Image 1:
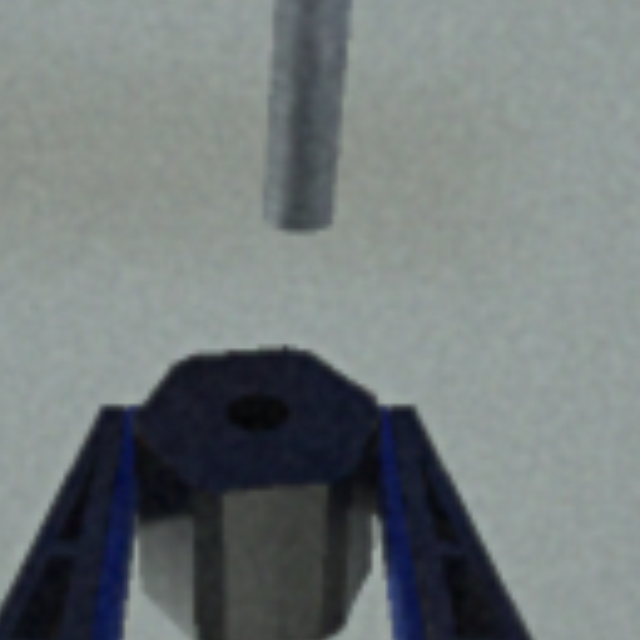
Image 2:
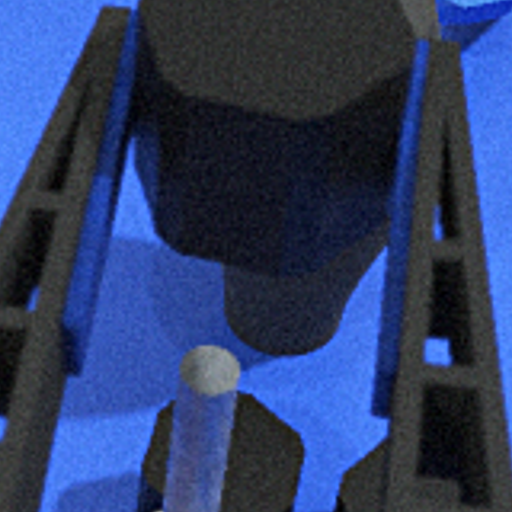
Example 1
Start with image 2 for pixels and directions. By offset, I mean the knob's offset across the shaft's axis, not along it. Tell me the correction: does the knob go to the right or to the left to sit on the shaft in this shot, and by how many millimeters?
To the left, 2.6 millimeters
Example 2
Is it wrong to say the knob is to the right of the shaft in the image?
No
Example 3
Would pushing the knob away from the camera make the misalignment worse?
Yes
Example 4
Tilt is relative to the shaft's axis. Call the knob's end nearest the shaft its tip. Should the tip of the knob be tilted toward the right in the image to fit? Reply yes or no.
no
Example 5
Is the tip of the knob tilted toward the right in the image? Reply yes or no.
yes
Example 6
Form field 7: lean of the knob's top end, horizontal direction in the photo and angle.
Left, 2.3°
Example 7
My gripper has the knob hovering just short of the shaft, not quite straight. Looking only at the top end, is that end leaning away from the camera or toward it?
Away from the camera.
